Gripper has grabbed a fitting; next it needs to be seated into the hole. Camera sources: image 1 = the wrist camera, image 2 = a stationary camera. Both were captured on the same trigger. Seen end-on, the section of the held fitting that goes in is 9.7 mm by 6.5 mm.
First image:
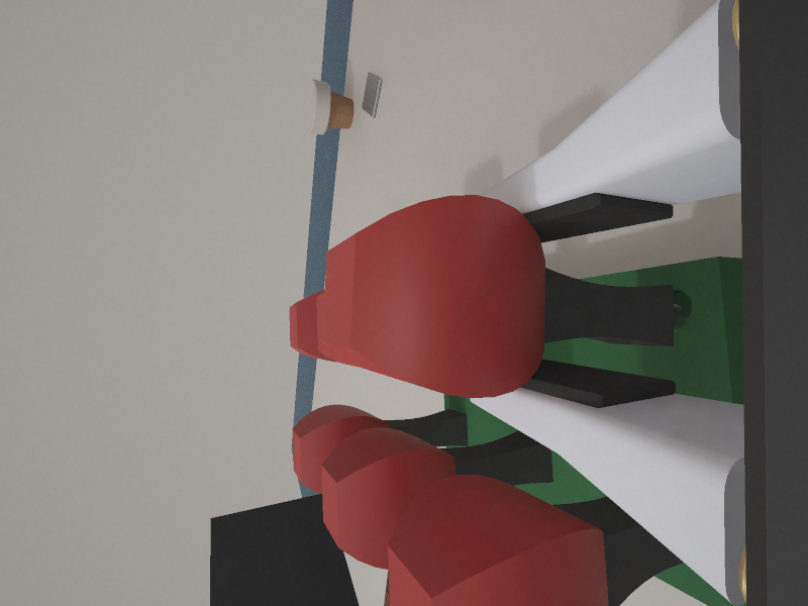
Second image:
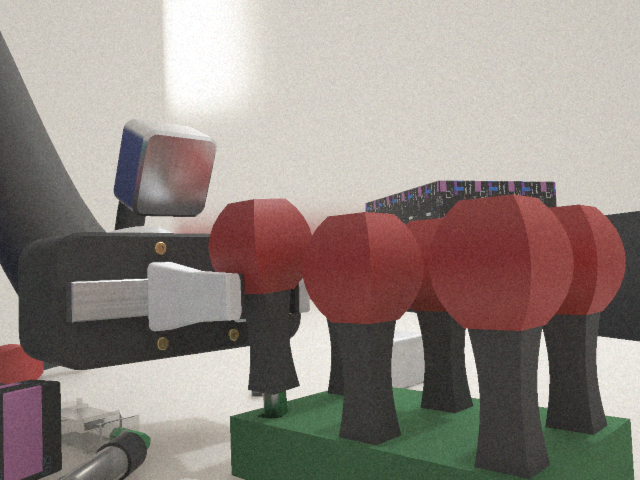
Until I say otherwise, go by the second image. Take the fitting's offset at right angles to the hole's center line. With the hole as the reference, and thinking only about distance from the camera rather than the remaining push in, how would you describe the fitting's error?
Further from the camera than the target
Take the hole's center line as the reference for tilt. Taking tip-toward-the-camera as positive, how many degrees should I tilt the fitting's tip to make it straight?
3 degrees
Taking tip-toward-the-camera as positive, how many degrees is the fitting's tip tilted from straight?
-3 degrees
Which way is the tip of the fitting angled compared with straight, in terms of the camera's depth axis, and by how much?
Away from the camera, 3°
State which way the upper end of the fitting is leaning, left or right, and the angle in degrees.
Left, 3 degrees
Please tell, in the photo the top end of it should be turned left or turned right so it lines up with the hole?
right
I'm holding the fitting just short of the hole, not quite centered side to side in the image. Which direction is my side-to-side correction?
Leftward.
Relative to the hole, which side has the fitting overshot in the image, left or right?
Right
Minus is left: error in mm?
2.4 mm
